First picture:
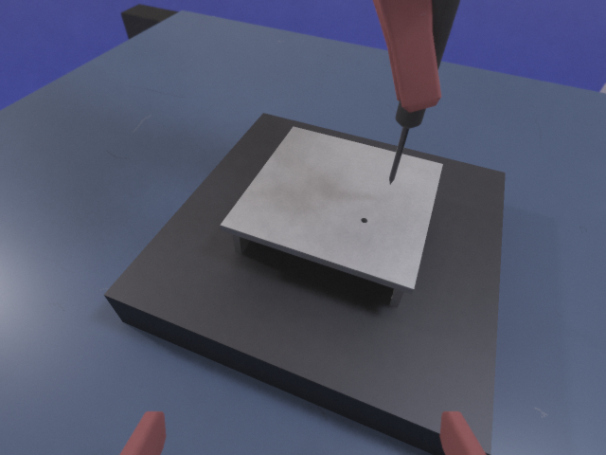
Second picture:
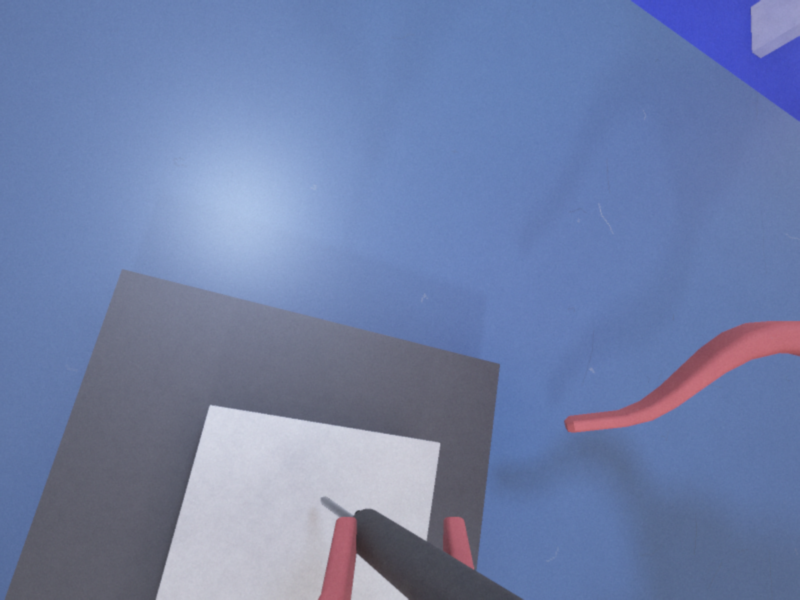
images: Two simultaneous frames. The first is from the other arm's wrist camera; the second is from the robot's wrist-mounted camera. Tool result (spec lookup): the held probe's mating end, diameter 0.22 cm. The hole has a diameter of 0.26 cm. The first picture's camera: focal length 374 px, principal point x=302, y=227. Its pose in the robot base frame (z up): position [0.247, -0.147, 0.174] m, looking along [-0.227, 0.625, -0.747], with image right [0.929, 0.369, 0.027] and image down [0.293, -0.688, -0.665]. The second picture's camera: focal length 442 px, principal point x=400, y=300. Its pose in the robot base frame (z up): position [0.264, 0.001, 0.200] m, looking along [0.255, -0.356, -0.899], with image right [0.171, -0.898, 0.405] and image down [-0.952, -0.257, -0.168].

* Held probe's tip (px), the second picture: x=320, y=497
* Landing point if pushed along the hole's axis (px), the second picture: x=313, y=491
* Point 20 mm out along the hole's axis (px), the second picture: x=384, y=536
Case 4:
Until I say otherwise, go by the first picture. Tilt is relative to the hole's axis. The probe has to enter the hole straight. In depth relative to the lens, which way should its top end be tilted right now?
Away from the lens
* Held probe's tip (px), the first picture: x=390, y=184
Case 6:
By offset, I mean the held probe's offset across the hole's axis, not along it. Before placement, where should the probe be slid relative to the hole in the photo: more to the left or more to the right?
It should be slid more to the left.
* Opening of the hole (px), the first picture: x=364, y=220
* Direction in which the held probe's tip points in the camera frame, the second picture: [-0.46, 0.16, 0.87]
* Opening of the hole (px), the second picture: x=358, y=514
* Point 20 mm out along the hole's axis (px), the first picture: x=373, y=180
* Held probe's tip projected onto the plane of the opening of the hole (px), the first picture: x=386, y=199
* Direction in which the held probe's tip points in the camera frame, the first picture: [-0.01, 0.61, 0.79]
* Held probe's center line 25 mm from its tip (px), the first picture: x=405, y=130
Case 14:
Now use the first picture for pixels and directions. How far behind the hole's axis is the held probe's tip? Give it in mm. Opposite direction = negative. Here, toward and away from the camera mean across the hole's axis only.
13.9
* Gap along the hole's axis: 8.1 mm
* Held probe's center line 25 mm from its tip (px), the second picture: x=357, y=524
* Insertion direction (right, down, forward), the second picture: [-0.40, 0.17, 0.90]
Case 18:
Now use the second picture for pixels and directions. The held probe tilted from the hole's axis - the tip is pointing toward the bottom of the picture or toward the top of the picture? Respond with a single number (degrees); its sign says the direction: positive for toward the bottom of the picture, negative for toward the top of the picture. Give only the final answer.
0
